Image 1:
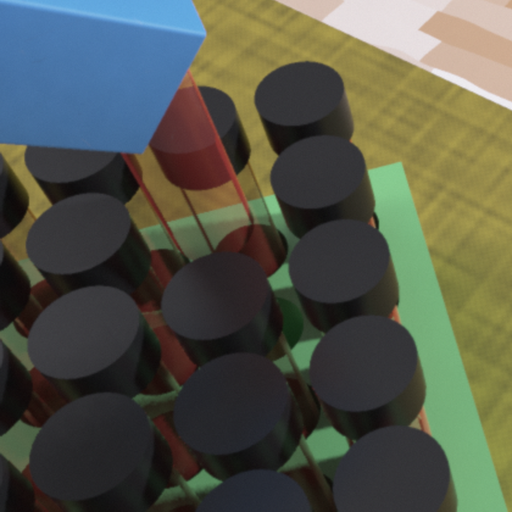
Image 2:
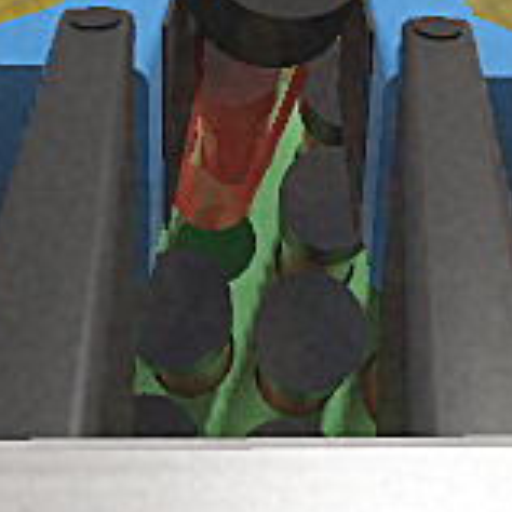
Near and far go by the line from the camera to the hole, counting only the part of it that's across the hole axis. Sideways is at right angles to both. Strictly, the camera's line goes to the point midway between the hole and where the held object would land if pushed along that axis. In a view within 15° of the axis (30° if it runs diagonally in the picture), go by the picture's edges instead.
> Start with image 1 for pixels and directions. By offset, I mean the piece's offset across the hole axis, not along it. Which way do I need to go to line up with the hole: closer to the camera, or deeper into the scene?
Deeper into the scene.
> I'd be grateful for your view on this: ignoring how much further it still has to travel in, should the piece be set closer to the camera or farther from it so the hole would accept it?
farther
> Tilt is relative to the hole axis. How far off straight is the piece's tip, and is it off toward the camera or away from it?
7°, away from the camera
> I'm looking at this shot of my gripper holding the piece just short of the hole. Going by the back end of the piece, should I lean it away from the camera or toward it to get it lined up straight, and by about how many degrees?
Away from the camera, 7°
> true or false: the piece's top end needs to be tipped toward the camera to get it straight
false
